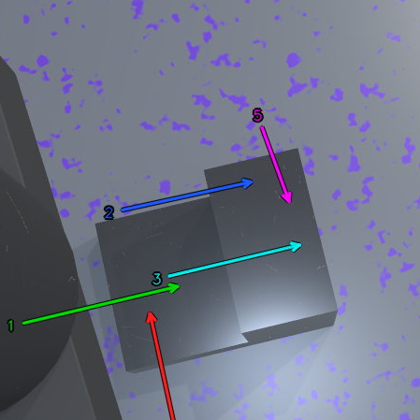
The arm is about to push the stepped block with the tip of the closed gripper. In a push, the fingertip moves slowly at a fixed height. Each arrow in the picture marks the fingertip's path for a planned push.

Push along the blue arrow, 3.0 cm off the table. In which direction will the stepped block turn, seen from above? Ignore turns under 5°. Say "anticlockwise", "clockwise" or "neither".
clockwise

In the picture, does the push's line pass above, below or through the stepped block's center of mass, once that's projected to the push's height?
Above it

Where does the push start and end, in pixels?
From (122, 210) to (251, 181)
